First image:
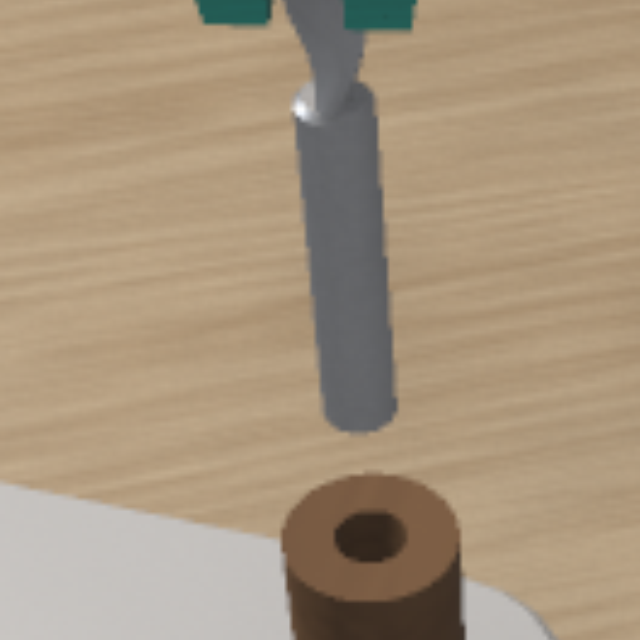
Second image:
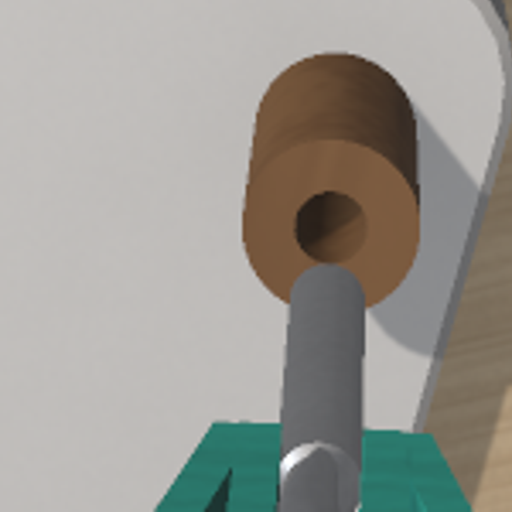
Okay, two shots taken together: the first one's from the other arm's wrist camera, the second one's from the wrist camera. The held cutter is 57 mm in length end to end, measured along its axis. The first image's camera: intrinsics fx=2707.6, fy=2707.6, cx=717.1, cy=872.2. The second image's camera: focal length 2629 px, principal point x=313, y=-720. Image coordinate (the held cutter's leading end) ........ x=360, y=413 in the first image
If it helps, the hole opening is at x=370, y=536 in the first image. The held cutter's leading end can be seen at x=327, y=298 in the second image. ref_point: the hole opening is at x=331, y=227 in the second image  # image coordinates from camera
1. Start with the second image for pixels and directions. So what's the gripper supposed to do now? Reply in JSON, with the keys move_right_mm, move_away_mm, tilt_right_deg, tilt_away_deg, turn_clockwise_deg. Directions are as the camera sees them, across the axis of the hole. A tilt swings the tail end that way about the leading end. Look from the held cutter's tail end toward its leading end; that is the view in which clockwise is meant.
{"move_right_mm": 0.0, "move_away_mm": 0.0, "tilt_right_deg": 0, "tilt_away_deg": 0, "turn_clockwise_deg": 0}
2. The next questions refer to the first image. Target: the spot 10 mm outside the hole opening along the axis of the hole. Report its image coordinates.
x=362, y=432
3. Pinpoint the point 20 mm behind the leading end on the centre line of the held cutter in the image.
x=340, y=171
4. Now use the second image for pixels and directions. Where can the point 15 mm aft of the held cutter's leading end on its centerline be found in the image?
x=322, y=403
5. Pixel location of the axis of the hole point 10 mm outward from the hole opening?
x=328, y=287
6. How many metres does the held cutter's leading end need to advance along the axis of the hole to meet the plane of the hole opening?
0.012 m
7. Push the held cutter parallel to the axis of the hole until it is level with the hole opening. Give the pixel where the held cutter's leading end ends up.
x=330, y=227
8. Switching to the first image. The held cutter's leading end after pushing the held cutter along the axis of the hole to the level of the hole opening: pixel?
x=370, y=536
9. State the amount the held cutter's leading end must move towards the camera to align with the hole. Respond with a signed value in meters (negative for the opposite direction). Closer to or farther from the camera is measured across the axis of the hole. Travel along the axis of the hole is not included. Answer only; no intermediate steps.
0.000
